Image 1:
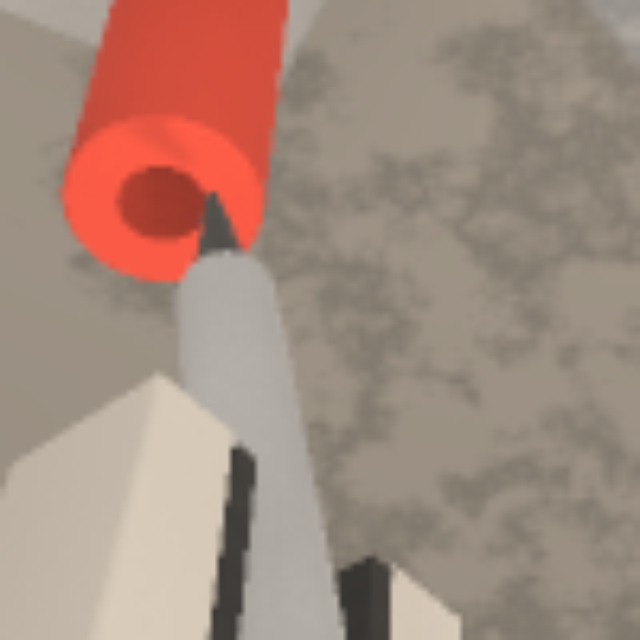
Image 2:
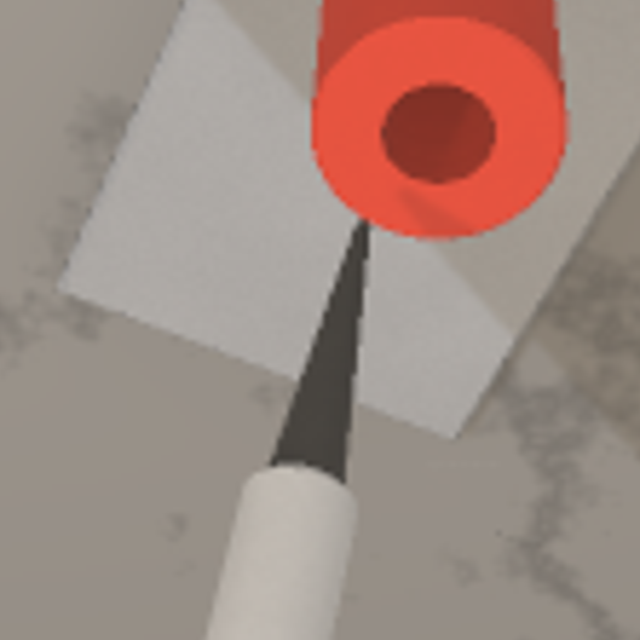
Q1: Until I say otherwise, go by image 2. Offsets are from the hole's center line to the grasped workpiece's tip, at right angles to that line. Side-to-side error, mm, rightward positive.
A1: -5.6 mm

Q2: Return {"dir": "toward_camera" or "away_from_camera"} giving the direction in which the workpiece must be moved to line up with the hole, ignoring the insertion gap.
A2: {"dir": "toward_camera"}

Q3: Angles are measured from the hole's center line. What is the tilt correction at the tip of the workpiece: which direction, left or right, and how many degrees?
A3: Left, 8°

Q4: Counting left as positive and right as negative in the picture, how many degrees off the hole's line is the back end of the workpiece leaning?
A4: 8°

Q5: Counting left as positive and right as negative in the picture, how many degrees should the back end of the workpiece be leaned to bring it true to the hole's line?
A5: -8°

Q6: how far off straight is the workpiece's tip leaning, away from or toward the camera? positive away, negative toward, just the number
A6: -18°

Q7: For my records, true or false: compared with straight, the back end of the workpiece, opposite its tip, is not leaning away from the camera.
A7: False

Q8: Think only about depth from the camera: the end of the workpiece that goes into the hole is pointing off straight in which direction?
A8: Toward the camera
